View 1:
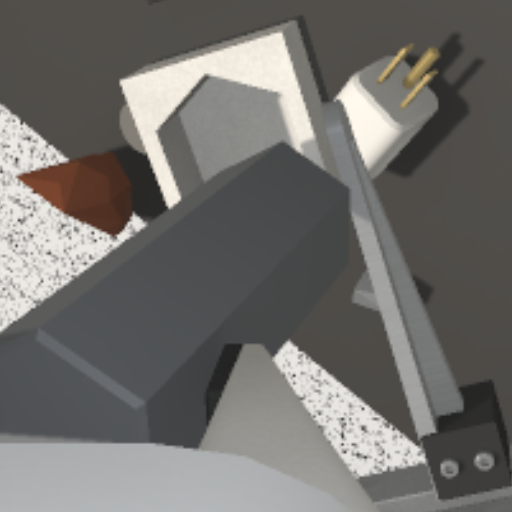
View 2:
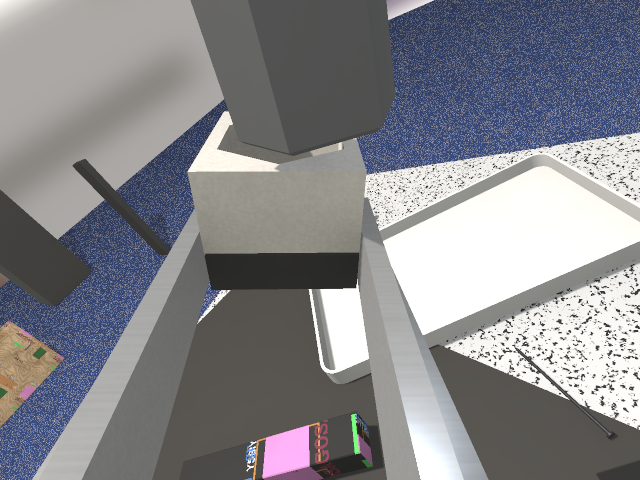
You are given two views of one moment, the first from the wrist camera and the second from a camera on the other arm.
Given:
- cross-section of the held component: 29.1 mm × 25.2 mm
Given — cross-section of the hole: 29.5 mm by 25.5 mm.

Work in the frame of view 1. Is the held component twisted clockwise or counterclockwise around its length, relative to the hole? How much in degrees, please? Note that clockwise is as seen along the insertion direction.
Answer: clockwise, 19°

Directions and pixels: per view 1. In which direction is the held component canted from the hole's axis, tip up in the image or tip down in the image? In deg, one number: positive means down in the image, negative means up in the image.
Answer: -3

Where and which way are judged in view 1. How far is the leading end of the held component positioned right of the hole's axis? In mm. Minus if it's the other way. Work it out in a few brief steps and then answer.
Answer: Tip at [285, 216], hole at [232, 151]
Gap along the axis ≈ 7.1 mm
Pushed straight in, it lands at [291, 205]
Its miss has a component of 56.7 px right
Scale that way ≈ 5.21 px/mm
Offset = 56.7 / 5.21 = 10.9 mm
Answer: 10.9

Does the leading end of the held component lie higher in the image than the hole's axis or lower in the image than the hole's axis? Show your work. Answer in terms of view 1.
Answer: Tip at [285, 216], hole at [232, 151]
Gap along the axis ≈ 7.1 mm
Pushed straight in, it lands at [291, 205]
Its miss has a component of 53.5 px down in the image
Scale that way ≈ 5.17 px/mm
Offset = 53.5 / 5.17 = 10.3 mm
Answer: lower

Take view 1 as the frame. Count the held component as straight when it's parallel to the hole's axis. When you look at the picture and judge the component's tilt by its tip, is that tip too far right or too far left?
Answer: The tip is too far right.
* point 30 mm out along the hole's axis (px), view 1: [194, 194]
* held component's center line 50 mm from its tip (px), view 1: [162, 334]
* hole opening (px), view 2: [282, 136]
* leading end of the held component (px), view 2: [319, 123]
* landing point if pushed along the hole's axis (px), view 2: [318, 160]

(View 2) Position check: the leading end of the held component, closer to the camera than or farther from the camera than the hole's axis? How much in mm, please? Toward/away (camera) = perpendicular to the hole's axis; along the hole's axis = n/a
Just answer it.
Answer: closer, 13.2 mm

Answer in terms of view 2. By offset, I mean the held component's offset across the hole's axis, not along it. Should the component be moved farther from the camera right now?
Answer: Yes
